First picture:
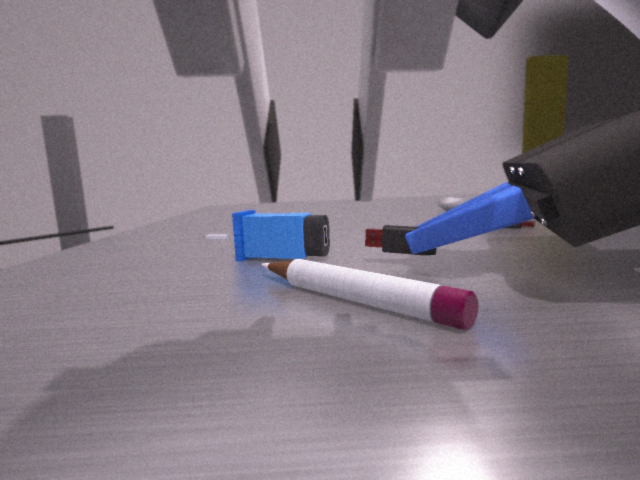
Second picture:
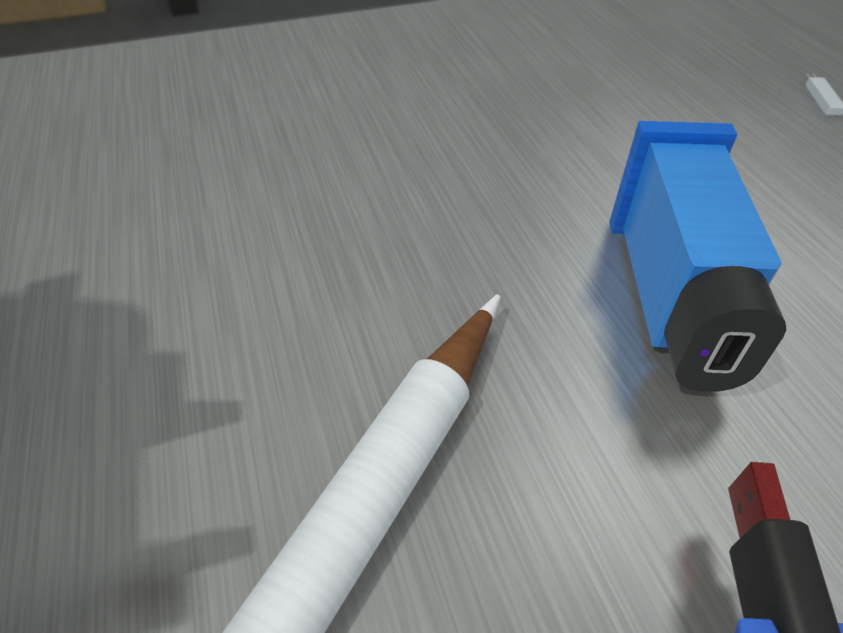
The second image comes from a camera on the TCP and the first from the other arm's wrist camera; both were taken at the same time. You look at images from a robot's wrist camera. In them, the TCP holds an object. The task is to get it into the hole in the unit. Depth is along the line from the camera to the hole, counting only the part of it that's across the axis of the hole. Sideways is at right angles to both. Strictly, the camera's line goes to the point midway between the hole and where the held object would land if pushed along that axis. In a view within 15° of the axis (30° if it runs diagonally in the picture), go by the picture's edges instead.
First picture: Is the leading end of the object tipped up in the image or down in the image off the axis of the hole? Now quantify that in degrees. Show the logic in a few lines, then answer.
Leading end at (366, 237)
20 mm back along its center line: (395, 239)
If it were straight, that would be at (395, 237)
The difference has a component of 1.7 px down in the image
At about 1.5 px/mm, that's 1.7 / 1.5 = 1.1 mm
Its back end leans asin(1.1 / 20) = 3° that way, so its leading end points up in the image
=> Up, 3°
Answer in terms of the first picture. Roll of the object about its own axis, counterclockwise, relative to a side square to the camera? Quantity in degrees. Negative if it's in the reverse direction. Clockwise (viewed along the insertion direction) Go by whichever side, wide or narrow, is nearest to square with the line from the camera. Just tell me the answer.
11
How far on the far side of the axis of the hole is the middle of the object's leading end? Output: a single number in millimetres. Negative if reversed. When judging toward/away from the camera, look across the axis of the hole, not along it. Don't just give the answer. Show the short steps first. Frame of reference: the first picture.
The first picture: leading end at (366, 237), hole at (325, 235)
The second picture: leading end at (750, 475), hole at (728, 353)
Let g be the gap along the axis, d the offset away from the first picture's camera, and s the offset downward in the first picture
s ≈ 0.9 mm
In the first picture it looks 27.7 mm out along the axis: 0.95 g + 0.31 d = 27.7
In the second picture it looks -3.6 mm across the axis (right is positive): 0.77 d - 0.64 s = -3.6
Solving: g = 30.4 mm, d = -3.9 mm
=> -3.9
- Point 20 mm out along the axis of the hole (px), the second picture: (755, 429)
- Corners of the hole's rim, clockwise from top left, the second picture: (727, 334), (751, 335), (729, 370), (707, 369)
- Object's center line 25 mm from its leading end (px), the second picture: (785, 612)
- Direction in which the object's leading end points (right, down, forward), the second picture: [0.09, -0.77, 0.63]
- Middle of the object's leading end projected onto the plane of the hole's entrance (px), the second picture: (710, 353)
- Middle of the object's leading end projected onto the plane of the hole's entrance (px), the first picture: (323, 236)
